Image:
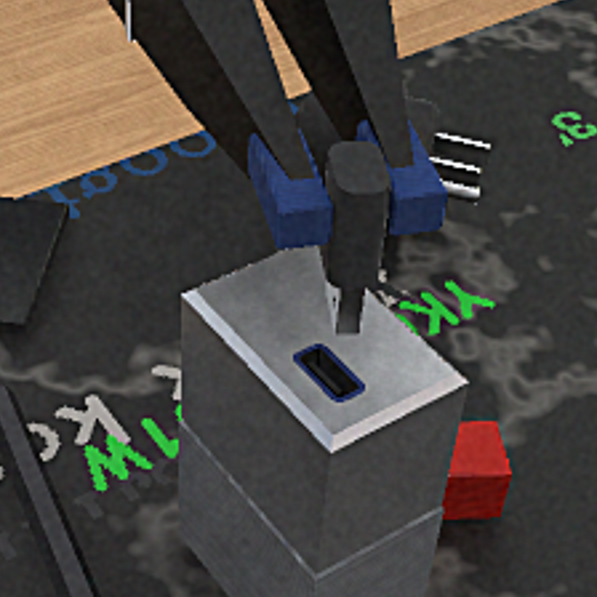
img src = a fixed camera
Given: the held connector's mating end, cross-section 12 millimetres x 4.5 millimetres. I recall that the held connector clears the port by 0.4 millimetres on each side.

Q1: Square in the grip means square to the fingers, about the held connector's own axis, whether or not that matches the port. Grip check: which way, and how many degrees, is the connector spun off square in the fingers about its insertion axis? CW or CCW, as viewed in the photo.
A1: CW 7°

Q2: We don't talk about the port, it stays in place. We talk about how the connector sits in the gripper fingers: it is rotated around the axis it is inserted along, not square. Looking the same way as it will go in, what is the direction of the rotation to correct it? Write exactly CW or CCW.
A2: CCW

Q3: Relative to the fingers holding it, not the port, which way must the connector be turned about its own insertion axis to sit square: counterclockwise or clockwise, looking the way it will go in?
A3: Counterclockwise

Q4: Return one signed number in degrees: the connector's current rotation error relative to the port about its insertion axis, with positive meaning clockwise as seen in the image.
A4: 29

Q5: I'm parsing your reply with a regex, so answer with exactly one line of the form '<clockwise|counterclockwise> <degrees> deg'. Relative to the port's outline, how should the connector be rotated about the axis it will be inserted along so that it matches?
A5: counterclockwise 29 deg

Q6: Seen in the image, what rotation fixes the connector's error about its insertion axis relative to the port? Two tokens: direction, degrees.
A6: anticlockwise 29

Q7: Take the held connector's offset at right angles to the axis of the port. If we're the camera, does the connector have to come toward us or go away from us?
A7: toward us

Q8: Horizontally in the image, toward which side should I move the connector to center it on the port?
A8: The left.
